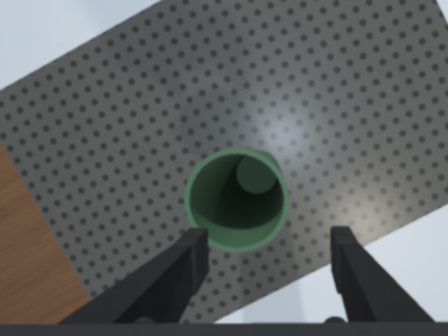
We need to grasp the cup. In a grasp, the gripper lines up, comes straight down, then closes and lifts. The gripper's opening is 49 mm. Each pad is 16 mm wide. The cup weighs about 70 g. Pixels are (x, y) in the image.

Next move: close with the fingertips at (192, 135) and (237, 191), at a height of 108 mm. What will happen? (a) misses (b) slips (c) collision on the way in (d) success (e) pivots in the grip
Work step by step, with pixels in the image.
Way in: clear.
The fingers overlap it by 6 mm from their tips.
Width at the pads: 5 mm
Once gripped, the pads press on it about 5° from head-on.
Weight: about 70 g
Center of mass: (249, 183), 33 mm horizontally from the middle of where it's gripped
The pads can hold that.
Answer: d
